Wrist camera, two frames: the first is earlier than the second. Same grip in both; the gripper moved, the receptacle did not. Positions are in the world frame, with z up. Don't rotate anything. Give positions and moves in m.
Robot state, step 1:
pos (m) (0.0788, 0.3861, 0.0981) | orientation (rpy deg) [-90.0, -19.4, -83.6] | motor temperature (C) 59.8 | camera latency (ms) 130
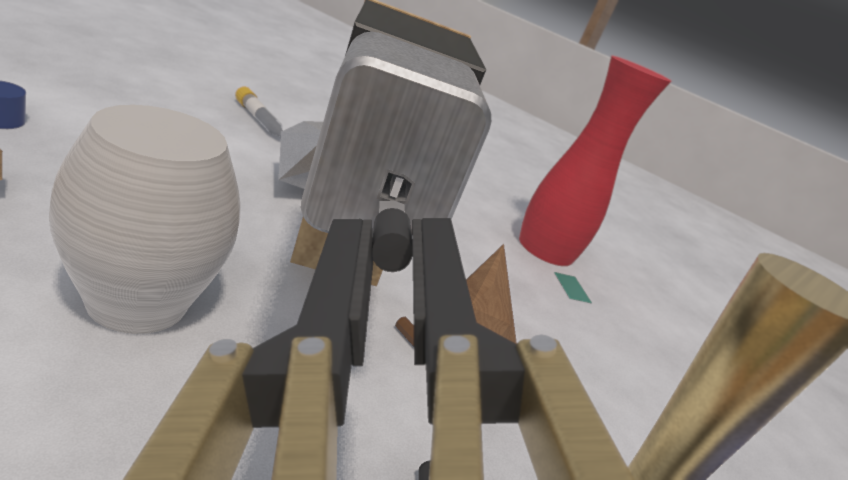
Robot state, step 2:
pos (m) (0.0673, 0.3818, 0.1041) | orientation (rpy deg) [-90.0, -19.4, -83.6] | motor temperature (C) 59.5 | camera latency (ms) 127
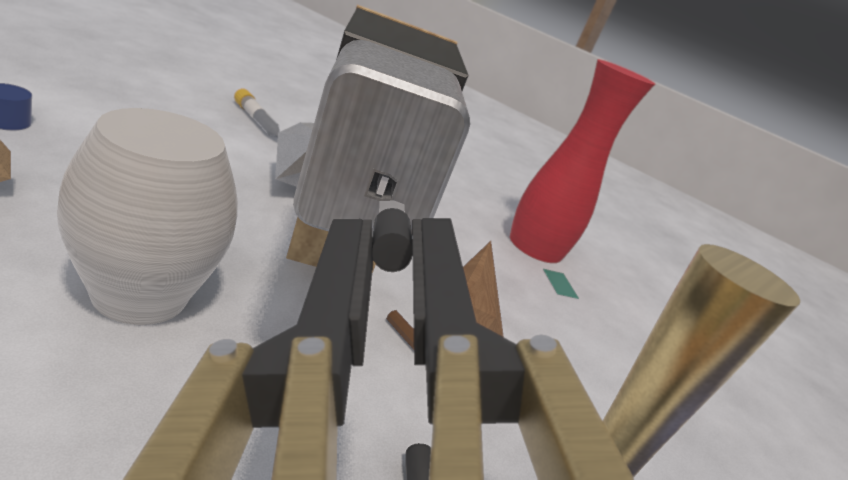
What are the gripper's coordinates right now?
(0.0673, 0.3818, 0.1041)
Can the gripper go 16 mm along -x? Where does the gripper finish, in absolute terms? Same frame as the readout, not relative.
(0.0513, 0.3818, 0.1041)
